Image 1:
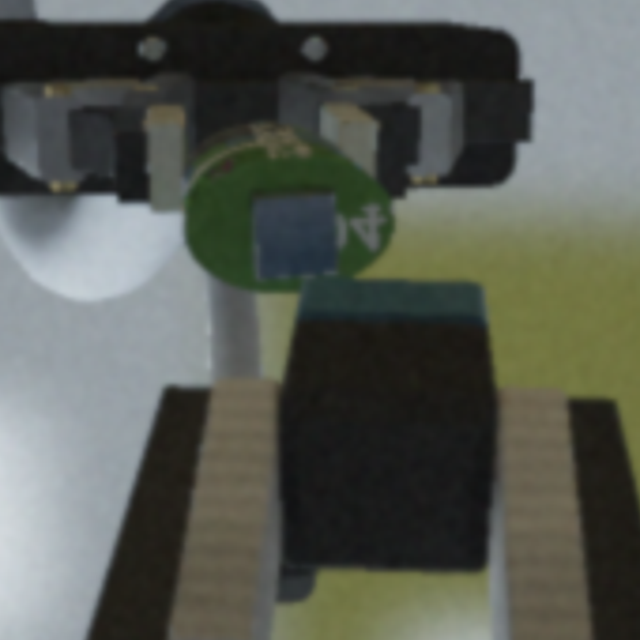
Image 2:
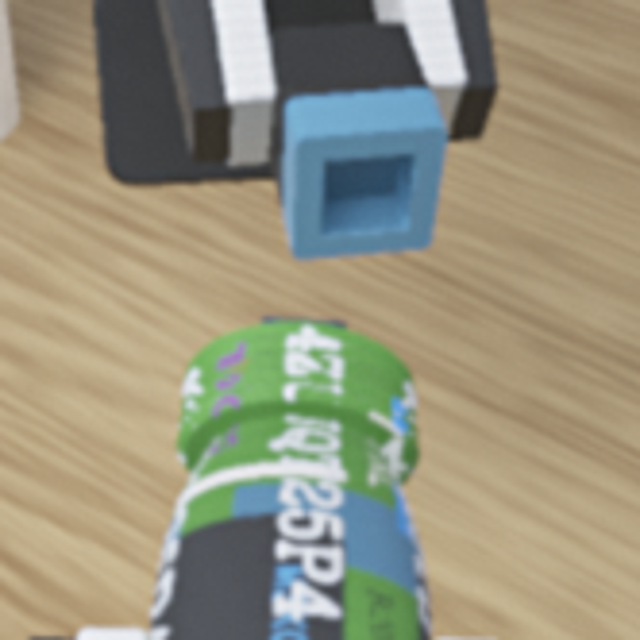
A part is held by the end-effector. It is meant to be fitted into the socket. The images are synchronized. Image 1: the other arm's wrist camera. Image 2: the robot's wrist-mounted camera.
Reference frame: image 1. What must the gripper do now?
Tilt the part's back end 9° to the right and 12° toward the viewer, pivoting on its leading end. Turn it 3° anticlockwise, as seen from its back end. Move the part 11.6 mm to the right and 3.6 mm away from the viewer. Then push it straight in.
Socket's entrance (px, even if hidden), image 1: [390, 361]
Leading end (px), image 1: [296, 237]
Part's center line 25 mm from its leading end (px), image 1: [277, 199]
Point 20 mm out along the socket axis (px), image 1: [393, 279]
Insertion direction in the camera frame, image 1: [-0.03, 0.42, -0.91]
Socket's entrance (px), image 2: [367, 196]
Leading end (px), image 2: [301, 352]
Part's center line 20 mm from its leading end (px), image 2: [297, 464]
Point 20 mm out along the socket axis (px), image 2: [401, 310]
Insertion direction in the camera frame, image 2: [-0.14, -0.81, 0.58]
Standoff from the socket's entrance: 20.1 mm
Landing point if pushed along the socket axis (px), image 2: [274, 236]
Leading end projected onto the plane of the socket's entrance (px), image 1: [278, 313]
